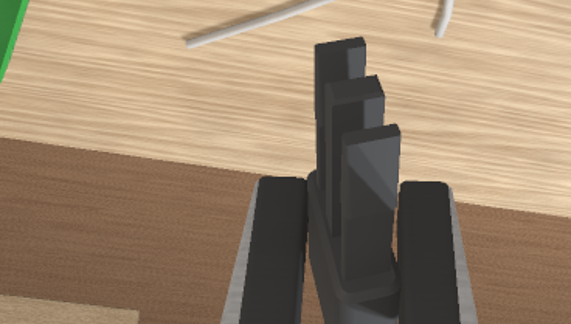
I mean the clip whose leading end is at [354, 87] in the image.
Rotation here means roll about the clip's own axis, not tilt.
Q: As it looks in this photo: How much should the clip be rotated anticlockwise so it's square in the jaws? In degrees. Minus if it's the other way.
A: -16
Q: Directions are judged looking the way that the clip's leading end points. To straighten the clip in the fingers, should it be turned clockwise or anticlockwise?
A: Anticlockwise
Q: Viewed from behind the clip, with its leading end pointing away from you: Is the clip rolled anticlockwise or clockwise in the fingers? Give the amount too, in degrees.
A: 16° clockwise
